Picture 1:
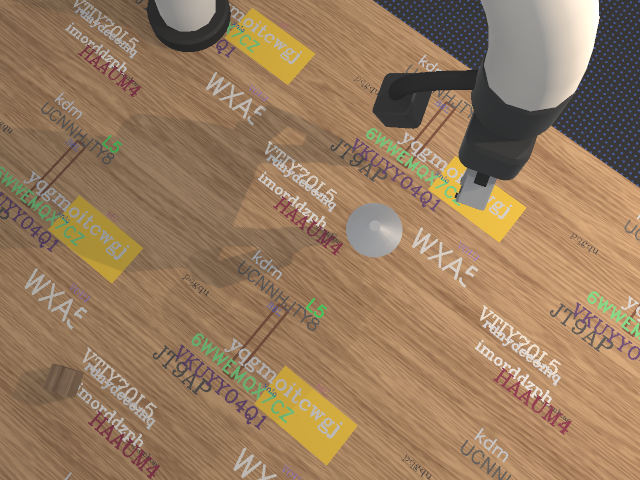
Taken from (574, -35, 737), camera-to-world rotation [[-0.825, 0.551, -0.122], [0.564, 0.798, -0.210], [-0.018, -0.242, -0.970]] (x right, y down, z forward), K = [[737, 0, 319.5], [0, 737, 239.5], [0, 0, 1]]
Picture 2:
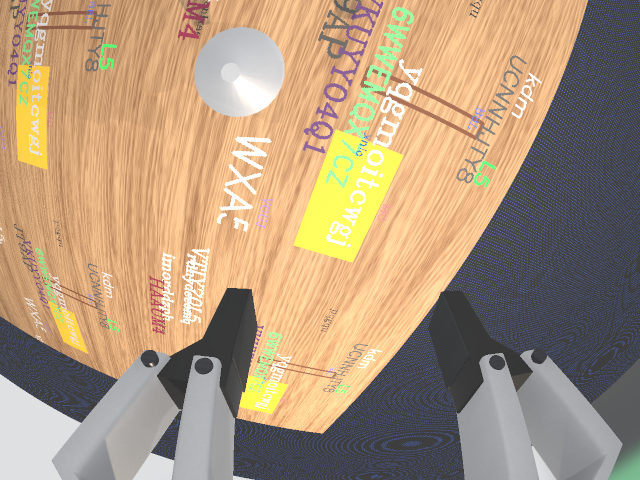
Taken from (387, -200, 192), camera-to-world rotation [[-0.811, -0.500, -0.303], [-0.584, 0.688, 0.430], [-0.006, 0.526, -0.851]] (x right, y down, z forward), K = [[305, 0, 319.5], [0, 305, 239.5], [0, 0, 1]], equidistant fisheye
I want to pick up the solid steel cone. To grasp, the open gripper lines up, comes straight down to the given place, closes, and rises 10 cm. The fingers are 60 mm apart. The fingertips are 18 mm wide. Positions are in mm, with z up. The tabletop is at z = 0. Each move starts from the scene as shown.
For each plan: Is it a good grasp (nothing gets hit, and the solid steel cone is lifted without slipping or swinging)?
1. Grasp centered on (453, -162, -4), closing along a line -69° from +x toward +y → No.
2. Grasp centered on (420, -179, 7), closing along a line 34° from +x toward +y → No.
